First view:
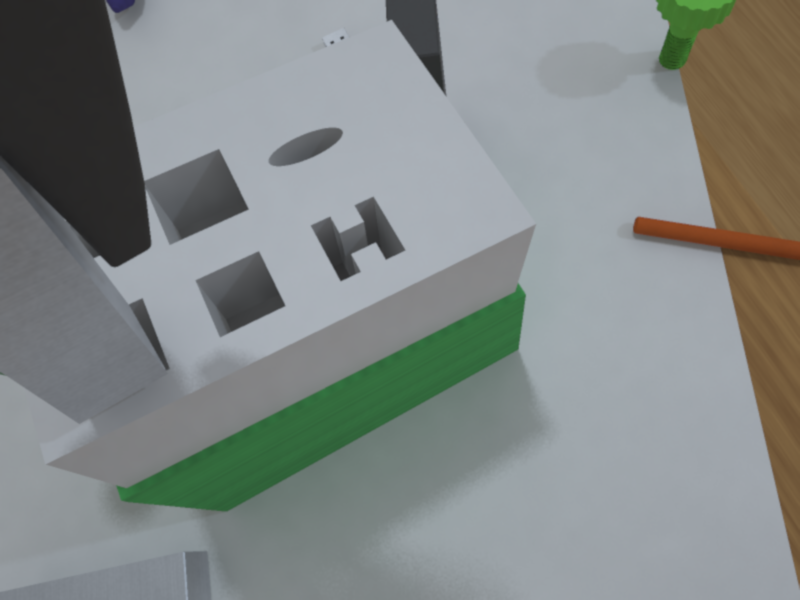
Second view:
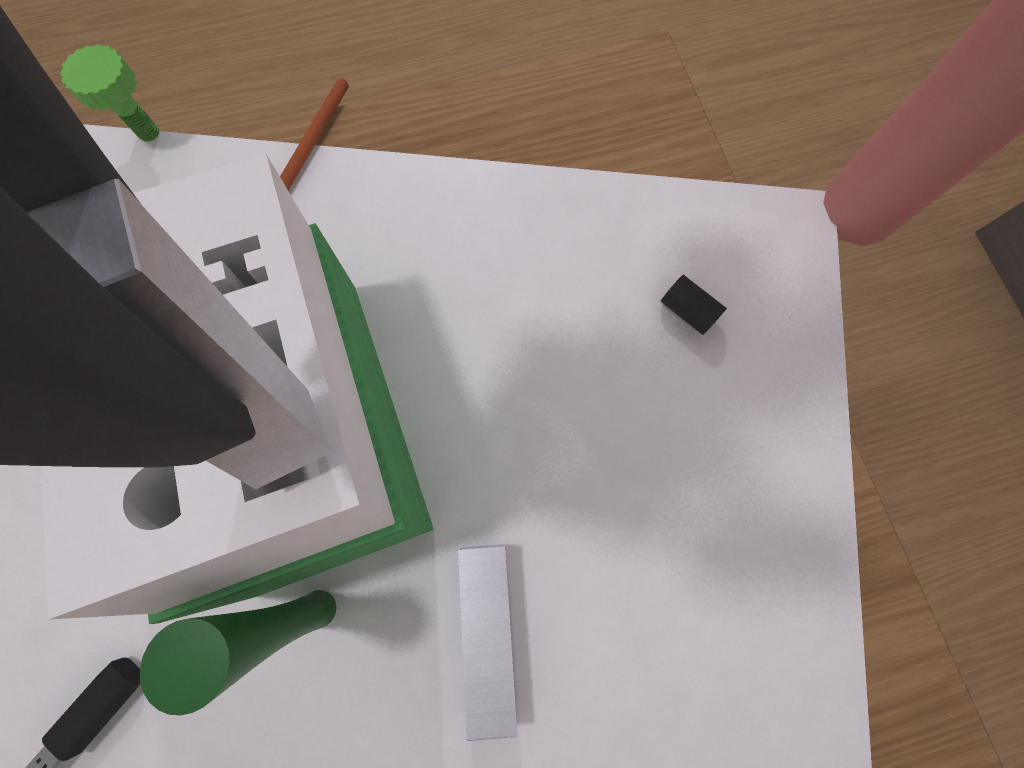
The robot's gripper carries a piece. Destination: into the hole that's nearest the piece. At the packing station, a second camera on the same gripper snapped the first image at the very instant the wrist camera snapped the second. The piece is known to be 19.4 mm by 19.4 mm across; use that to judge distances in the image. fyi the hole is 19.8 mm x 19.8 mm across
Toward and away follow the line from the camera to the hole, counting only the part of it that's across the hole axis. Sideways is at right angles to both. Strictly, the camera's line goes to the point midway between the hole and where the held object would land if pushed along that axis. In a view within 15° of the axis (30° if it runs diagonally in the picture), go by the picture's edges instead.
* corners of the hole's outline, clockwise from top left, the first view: [61, 335], [142, 297], [170, 369], [85, 409]
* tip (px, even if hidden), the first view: [105, 362]
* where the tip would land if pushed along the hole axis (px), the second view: [296, 446]
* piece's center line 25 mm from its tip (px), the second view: [231, 395]
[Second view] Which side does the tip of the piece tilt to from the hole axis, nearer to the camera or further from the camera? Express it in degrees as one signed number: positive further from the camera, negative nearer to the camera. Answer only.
-4.4
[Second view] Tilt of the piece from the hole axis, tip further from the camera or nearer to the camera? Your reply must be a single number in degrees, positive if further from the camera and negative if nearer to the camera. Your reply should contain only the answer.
-4.4
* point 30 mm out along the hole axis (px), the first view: [41, 299]
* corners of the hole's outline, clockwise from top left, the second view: [231, 432], [303, 406], [320, 475], [244, 502]
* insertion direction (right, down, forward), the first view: [0.04, 0.40, 0.92]
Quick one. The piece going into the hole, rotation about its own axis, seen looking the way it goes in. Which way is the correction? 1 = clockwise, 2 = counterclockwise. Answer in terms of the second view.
1
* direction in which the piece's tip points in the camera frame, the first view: [-0.06, 0.44, 0.90]
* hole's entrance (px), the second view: [275, 453]
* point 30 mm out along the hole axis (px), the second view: [213, 418]
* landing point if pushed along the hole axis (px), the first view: [121, 373]
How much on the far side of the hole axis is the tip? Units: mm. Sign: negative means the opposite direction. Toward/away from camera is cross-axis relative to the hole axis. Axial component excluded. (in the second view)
-3.7
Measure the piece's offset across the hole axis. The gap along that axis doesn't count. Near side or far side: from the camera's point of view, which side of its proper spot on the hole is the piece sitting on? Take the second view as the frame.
Near side
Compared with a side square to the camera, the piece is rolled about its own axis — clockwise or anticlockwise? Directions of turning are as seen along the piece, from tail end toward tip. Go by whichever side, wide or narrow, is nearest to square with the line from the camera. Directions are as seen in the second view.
clockwise
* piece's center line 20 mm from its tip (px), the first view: [66, 324]
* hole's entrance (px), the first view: [114, 351]
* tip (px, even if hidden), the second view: [283, 438]
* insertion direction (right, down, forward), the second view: [0.03, 0.36, 0.93]
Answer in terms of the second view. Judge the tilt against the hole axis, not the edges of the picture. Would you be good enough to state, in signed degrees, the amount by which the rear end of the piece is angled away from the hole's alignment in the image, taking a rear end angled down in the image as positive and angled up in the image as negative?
-4.0°
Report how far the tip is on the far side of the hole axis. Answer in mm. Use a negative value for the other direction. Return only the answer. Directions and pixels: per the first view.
-4.8
